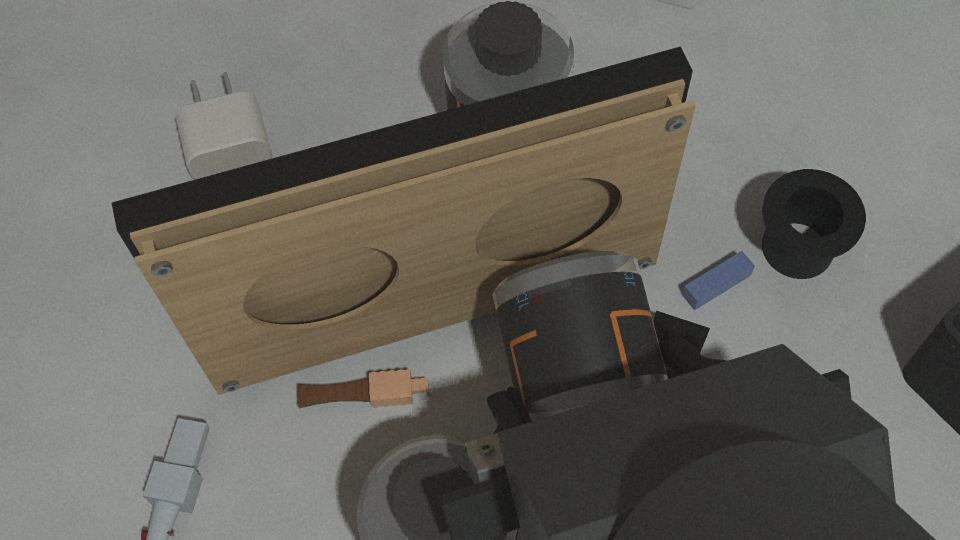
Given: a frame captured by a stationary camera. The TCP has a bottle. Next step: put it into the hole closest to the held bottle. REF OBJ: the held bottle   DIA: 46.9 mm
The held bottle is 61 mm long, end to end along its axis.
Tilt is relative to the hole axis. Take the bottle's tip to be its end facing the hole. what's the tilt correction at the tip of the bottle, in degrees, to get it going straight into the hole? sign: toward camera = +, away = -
-12°
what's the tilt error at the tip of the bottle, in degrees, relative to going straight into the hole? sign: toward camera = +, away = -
+12°
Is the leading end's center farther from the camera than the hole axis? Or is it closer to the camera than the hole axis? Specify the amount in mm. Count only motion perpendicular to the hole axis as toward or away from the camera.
10.1 mm farther
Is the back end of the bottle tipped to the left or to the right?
left
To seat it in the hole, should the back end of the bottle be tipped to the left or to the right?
right
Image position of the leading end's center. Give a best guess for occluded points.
(563, 273)
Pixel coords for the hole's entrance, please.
(549, 224)
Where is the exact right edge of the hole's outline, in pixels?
(621, 195)
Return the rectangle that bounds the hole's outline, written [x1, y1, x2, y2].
[475, 178, 621, 265]
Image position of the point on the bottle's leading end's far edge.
(570, 286)
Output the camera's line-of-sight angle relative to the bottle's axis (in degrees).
77
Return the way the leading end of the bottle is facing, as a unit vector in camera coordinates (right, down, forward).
[-0.21, -0.95, 0.24]
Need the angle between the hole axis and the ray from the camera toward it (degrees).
63
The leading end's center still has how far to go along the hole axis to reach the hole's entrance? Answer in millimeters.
13.0 mm
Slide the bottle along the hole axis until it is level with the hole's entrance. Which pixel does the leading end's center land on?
(549, 239)
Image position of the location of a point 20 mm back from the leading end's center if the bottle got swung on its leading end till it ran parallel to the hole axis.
(585, 328)
